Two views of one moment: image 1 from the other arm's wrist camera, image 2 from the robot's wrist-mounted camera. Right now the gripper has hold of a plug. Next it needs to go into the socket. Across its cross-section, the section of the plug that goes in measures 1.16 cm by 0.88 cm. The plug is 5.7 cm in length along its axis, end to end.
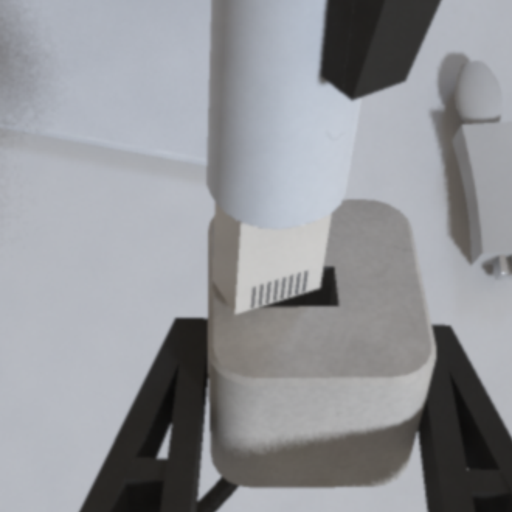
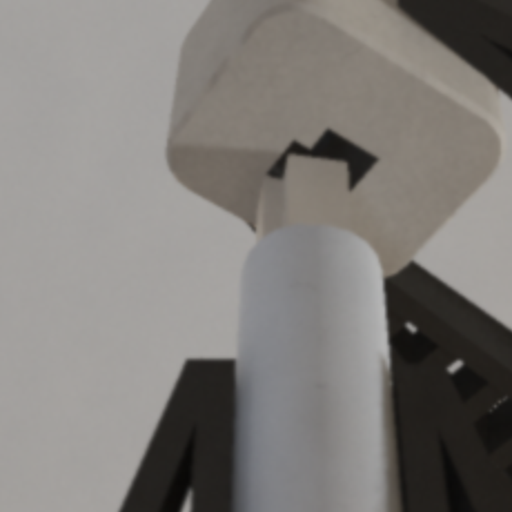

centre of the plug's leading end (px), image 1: [265, 285]
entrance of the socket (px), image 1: [288, 286]
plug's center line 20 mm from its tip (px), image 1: [278, 149]
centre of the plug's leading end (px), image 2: [308, 200]
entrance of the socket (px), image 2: [321, 181]
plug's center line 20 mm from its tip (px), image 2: [310, 309]
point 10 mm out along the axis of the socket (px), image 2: [321, 235]
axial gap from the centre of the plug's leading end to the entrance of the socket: 0 mm
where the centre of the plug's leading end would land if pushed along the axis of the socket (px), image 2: [308, 198]
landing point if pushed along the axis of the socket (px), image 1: [265, 287]

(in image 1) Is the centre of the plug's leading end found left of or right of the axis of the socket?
left

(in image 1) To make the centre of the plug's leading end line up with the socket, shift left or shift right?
right

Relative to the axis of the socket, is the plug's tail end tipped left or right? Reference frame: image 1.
right

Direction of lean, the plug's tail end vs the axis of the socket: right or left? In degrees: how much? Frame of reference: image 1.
2° right

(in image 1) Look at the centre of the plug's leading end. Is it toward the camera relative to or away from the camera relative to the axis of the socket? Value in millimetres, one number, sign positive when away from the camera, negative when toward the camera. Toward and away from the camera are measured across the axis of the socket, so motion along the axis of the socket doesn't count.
0

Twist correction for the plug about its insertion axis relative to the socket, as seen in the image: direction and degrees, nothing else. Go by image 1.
clockwise 25°

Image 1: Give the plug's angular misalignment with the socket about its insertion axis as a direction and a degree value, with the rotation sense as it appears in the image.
anticlockwise 25 deg

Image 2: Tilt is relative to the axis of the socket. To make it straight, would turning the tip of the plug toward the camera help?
Yes

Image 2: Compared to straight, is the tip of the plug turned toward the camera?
No
